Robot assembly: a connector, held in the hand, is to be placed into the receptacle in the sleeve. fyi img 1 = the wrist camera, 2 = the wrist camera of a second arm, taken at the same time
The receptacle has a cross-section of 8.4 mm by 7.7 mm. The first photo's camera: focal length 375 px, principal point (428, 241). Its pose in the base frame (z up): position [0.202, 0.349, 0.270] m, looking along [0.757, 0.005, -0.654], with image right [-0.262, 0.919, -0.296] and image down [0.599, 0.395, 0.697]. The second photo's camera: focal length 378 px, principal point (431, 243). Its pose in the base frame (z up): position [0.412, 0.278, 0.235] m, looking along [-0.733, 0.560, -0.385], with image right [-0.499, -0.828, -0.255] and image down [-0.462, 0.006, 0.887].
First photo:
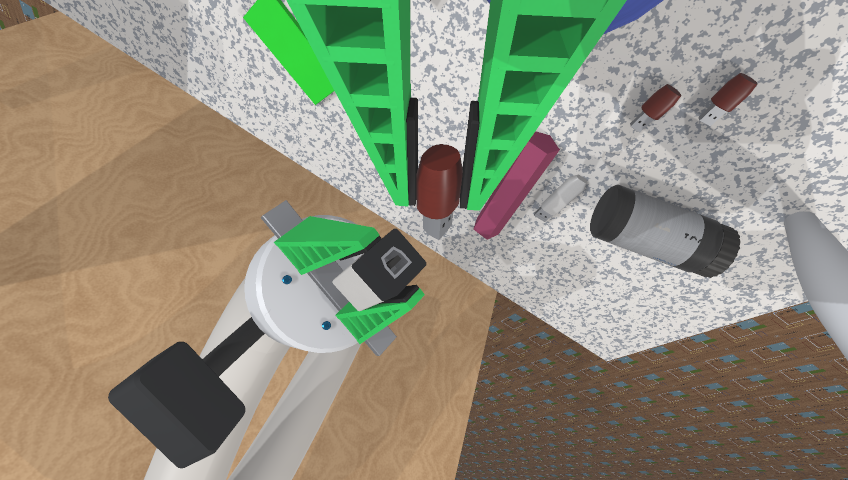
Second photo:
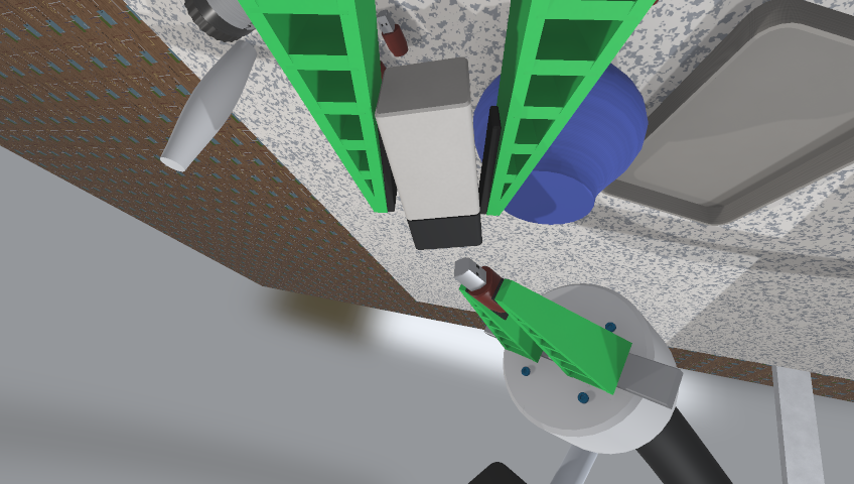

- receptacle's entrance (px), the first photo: (395, 261)
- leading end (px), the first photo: (436, 228)
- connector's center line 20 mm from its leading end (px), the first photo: (439, 184)
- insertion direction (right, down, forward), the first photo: [-0.46, 0.28, 0.84]
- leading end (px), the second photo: (461, 266)
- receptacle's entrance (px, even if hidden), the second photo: (448, 221)
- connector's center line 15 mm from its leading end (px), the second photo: (483, 284)
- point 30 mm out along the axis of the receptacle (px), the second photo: (458, 274)
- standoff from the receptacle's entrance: 30.9 mm
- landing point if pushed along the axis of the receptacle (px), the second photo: (452, 211)
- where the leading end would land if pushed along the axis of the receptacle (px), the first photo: (400, 252)
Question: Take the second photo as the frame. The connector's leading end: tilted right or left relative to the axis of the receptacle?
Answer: left
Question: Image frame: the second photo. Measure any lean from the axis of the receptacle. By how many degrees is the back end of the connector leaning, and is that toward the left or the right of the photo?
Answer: 31°, toward the right.
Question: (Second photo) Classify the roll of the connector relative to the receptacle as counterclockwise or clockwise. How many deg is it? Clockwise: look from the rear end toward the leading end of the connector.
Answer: 4° counterclockwise
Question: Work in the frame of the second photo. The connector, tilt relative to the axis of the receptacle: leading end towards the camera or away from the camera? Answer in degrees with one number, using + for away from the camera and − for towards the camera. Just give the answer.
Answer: 7
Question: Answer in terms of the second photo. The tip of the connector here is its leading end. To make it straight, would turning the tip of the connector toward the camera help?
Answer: Yes
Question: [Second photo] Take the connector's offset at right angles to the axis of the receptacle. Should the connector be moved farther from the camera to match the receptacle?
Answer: No
